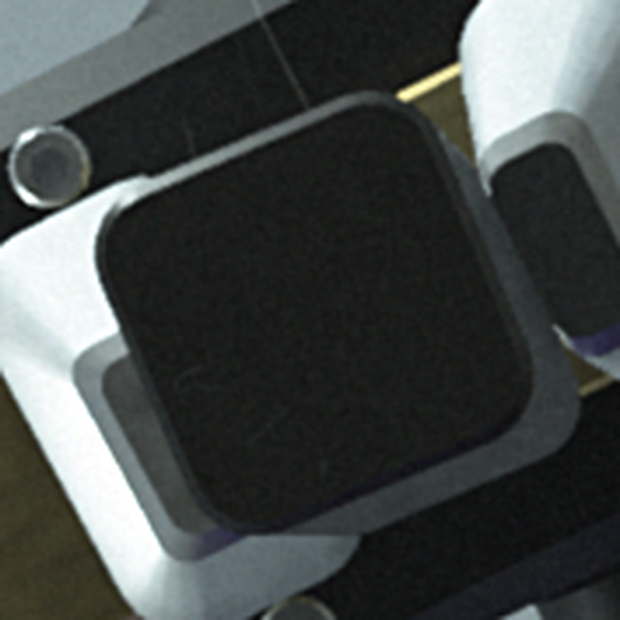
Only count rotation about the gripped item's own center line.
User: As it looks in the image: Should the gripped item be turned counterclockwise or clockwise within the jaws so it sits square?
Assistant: Counterclockwise
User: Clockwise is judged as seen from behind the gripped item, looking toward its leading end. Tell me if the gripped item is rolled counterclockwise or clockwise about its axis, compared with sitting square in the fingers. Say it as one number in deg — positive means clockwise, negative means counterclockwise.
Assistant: -4
